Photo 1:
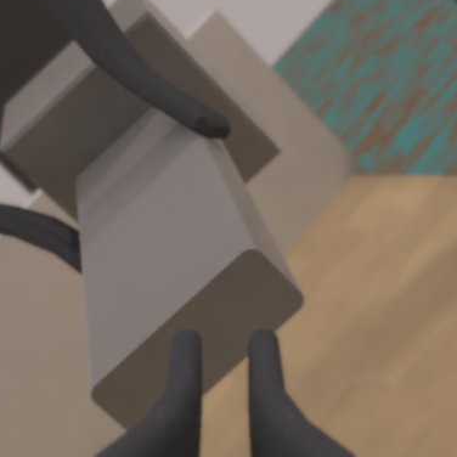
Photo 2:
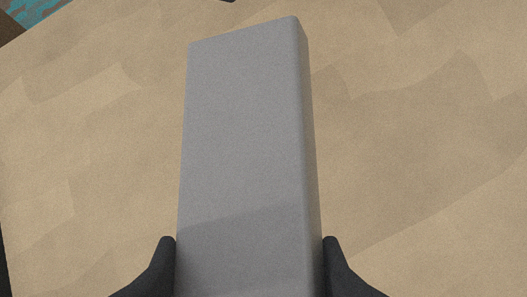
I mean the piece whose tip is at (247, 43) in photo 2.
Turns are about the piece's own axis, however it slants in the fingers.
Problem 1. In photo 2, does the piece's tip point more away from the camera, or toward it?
away
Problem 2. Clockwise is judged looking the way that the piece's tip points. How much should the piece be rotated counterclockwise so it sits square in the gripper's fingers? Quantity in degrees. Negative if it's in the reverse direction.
-21.9
